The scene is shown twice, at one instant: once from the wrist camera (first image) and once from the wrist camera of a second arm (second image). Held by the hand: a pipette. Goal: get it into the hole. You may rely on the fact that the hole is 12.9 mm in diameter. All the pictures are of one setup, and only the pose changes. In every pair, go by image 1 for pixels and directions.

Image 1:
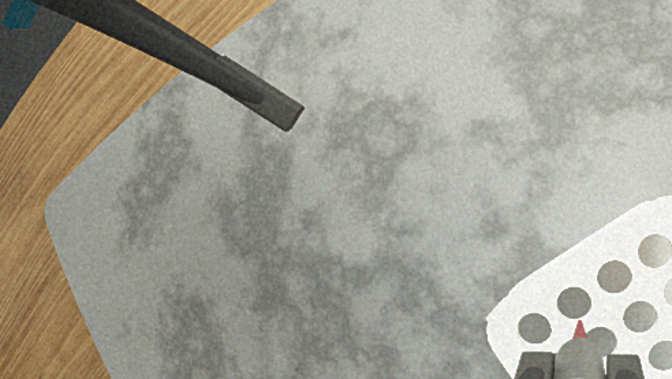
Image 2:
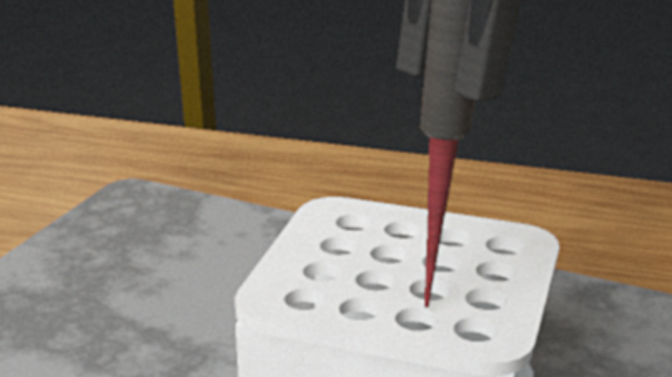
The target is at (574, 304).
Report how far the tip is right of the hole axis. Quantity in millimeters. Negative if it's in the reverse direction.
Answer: +2
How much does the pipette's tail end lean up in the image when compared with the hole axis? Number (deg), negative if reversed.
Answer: -1
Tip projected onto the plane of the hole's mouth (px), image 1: (580, 320)

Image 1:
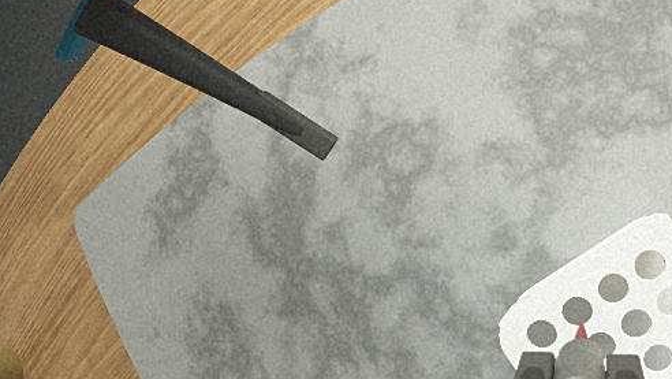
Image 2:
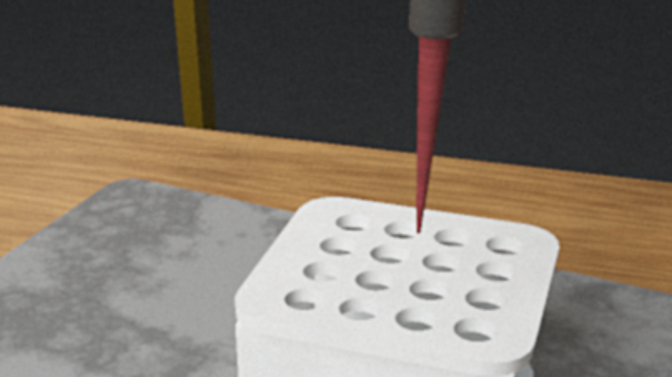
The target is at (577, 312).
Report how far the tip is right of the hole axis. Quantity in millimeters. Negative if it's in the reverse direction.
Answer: +2
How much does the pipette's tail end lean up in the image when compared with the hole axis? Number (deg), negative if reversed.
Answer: 0
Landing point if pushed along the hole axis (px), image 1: (582, 311)

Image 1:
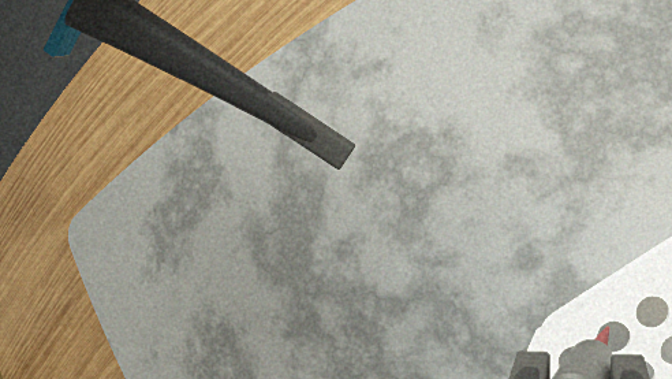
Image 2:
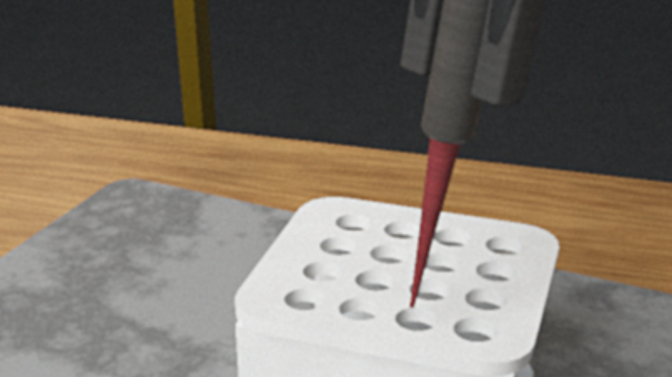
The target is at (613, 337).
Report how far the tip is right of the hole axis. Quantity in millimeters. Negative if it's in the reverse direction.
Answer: -3
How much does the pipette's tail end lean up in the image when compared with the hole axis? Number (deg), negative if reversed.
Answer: 0
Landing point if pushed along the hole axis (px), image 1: (606, 324)
